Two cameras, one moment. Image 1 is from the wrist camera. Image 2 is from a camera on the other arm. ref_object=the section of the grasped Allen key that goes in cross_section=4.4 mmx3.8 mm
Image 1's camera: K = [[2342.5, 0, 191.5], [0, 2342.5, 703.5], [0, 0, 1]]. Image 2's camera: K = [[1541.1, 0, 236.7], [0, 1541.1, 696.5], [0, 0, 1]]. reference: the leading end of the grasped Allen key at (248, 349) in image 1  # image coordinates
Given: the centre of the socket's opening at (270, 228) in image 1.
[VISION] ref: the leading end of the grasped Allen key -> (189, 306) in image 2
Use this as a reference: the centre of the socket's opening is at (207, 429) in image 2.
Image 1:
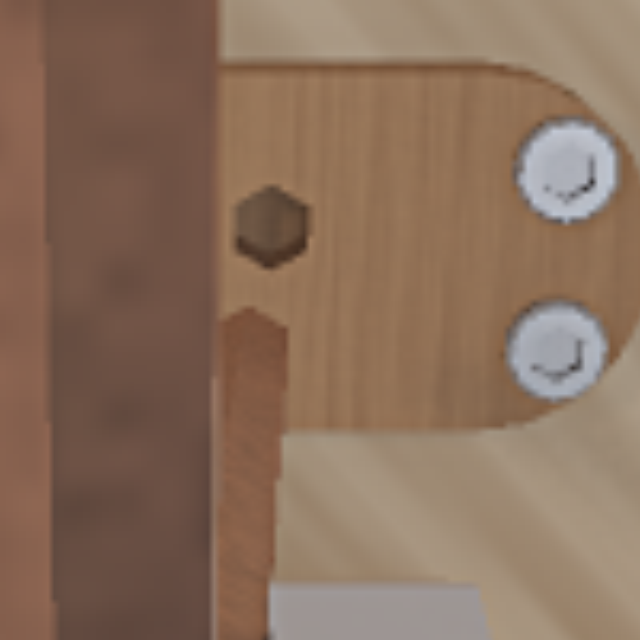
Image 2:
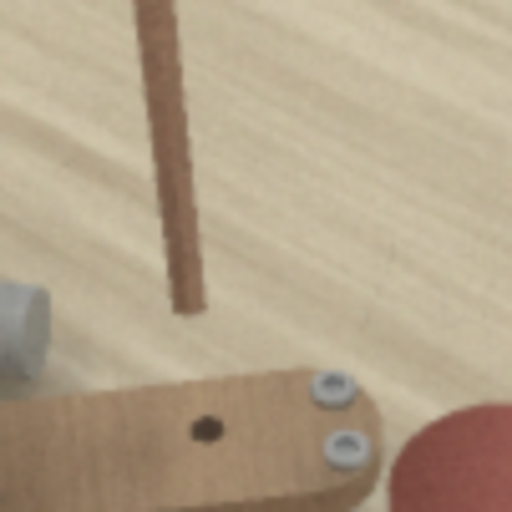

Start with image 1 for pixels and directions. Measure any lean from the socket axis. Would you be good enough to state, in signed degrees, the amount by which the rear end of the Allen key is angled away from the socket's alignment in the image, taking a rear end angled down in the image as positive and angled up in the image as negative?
-2.6°
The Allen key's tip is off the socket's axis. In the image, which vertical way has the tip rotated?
Down
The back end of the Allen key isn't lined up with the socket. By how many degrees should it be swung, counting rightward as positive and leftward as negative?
+1.6°
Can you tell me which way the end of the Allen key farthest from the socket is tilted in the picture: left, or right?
Left
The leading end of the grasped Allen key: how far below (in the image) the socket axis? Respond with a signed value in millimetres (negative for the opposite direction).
1.7
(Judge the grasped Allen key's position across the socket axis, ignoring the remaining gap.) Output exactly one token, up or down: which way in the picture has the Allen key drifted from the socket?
down
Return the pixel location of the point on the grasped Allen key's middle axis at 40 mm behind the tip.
(211, 577)
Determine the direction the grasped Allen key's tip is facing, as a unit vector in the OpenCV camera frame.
[0.05, -0.33, 0.94]
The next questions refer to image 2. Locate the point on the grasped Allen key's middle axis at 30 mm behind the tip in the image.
(161, 68)
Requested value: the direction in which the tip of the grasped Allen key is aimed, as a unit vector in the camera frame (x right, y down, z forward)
[0.06, 0.56, 0.83]
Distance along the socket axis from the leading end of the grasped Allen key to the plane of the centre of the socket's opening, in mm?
22.9 mm
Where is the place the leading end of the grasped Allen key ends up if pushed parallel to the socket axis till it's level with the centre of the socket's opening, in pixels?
(199, 441)
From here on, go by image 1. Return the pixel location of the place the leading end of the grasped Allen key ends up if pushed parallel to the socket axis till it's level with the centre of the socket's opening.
(249, 258)
